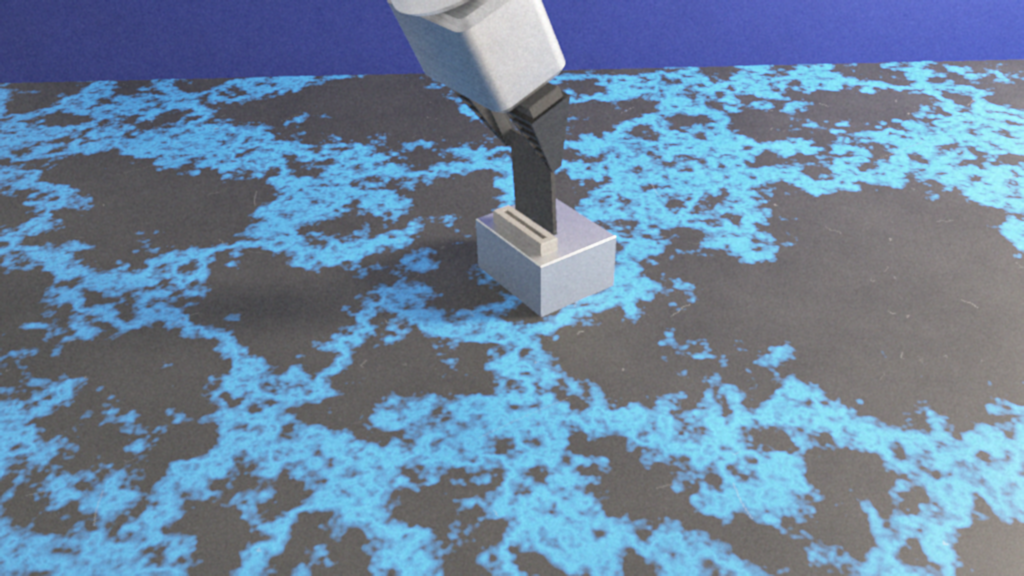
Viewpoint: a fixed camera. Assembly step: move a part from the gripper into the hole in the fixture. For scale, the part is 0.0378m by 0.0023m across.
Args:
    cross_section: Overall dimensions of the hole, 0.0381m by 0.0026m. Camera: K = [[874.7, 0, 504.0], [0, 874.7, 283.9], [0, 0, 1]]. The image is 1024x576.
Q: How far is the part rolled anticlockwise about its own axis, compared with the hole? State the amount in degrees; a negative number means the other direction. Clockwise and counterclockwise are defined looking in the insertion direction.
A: -2

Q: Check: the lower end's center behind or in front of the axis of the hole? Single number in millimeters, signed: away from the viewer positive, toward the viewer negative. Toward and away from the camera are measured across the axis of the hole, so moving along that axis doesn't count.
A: -11

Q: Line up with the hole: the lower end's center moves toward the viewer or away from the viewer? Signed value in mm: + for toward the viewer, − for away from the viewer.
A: -11

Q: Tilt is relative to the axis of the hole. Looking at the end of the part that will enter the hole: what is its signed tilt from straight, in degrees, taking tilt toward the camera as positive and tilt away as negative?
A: 2°

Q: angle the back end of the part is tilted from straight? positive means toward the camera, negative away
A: -2°
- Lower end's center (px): (535, 221)
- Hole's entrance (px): (524, 223)
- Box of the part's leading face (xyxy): [515, 208, 557, 235]
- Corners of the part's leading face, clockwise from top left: (515, 209), (518, 208), (557, 234), (553, 235)
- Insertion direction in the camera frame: [0.03, 0.82, 0.56]
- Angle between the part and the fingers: 21°
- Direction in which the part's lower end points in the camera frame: [0.07, 0.84, 0.54]
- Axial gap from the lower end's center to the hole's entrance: 8 mm
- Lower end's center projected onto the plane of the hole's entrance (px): (535, 234)
